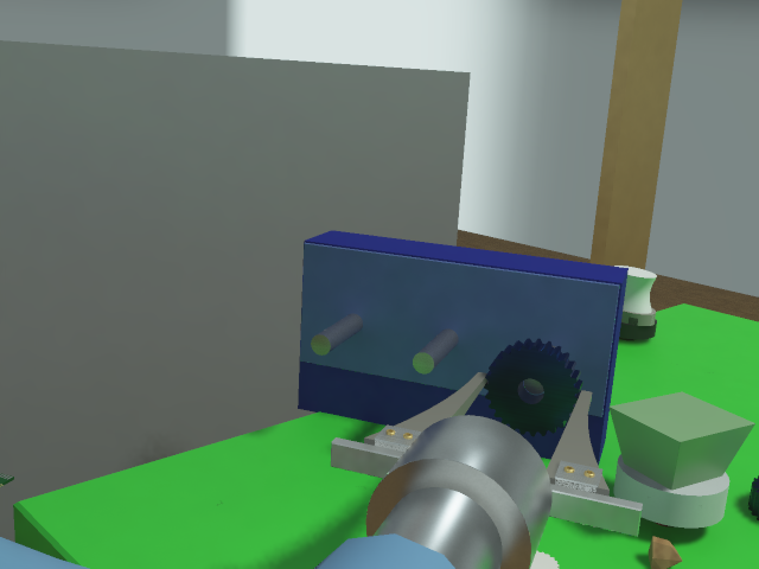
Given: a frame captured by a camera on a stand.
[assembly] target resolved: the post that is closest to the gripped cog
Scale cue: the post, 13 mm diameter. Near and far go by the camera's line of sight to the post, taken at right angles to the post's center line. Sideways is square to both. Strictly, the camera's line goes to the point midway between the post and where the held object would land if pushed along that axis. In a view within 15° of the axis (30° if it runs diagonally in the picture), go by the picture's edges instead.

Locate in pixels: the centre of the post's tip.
(535, 383)
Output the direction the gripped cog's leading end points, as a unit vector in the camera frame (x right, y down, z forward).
[0.35, -0.21, 0.91]
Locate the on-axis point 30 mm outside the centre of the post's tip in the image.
(524, 401)
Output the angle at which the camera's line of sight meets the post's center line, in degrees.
21 deg
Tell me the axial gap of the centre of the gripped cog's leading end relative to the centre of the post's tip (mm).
0.5 mm
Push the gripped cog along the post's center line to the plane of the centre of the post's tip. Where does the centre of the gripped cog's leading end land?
(535, 382)
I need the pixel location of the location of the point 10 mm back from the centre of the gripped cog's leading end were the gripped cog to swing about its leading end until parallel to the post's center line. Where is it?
(532, 388)
